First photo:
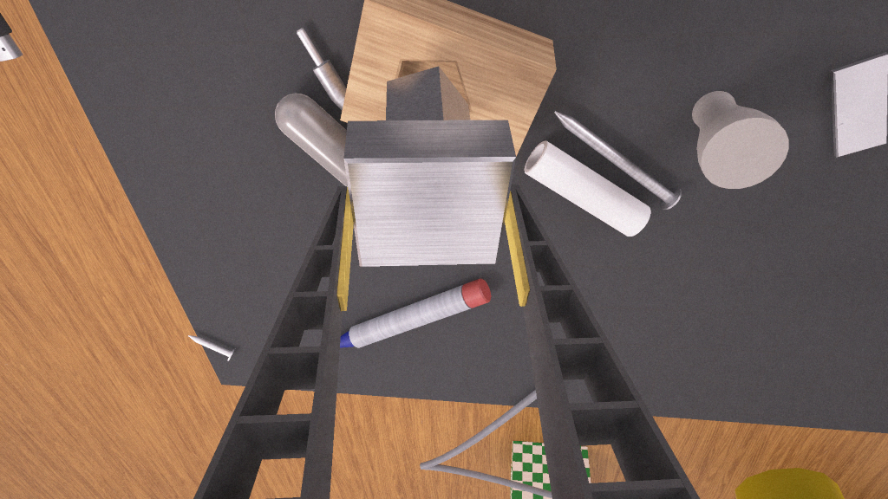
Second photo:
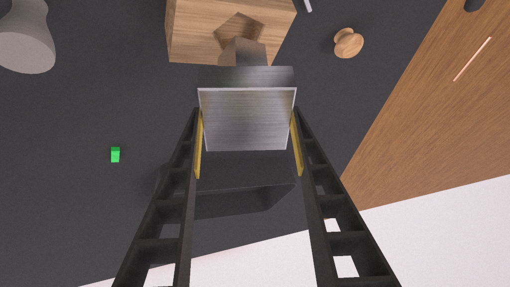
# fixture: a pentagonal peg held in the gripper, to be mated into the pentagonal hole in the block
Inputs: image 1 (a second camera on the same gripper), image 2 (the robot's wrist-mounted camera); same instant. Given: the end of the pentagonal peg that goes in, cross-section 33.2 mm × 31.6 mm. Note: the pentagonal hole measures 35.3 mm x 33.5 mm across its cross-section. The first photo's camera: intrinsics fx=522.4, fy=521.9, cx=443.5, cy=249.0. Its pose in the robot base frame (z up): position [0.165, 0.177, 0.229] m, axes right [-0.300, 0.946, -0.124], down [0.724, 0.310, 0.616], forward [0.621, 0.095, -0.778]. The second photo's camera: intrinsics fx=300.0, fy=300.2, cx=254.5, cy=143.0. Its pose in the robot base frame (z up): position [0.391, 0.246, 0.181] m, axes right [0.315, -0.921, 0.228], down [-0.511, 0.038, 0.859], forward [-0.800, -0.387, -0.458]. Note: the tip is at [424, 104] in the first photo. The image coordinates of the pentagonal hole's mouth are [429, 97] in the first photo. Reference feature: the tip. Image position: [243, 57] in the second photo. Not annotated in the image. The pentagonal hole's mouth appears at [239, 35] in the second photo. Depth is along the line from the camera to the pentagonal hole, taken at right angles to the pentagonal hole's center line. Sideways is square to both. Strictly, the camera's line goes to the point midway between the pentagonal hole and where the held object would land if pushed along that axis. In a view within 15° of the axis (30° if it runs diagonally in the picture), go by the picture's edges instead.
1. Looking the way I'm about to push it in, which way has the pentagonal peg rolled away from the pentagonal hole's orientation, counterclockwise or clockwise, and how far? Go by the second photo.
Counterclockwise, 15.4°.
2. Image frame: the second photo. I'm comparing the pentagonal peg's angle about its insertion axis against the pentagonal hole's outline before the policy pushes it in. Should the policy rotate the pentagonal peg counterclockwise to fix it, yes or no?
No.
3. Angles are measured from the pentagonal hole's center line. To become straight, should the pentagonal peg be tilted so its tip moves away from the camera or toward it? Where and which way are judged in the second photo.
It should be tilted so its tip moves toward the camera.
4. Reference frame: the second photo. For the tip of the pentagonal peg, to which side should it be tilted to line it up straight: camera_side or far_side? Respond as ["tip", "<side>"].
["tip", "camera_side"]
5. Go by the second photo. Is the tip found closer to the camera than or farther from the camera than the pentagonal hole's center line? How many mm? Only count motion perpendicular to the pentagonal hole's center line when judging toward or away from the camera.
farther, 3.9 mm
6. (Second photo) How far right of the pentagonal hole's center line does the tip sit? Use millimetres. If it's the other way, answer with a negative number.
-1.3
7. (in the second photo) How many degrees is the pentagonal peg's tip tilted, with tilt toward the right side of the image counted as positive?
7.6°
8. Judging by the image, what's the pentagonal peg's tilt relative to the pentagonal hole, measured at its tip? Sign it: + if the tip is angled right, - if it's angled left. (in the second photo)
7.6°
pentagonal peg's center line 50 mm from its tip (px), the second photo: [246, 108]
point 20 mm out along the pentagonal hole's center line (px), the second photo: [245, 56]
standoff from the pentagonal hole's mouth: 16.7 mm
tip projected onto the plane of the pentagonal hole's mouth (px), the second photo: [238, 40]
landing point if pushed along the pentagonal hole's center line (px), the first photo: [430, 88]
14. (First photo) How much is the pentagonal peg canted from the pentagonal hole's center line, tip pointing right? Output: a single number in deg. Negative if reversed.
-13.6
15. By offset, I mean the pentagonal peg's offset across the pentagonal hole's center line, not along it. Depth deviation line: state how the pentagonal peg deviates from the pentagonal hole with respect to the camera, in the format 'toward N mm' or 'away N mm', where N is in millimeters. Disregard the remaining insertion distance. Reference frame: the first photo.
toward 4.0 mm
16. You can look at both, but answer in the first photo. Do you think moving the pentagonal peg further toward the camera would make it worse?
Yes
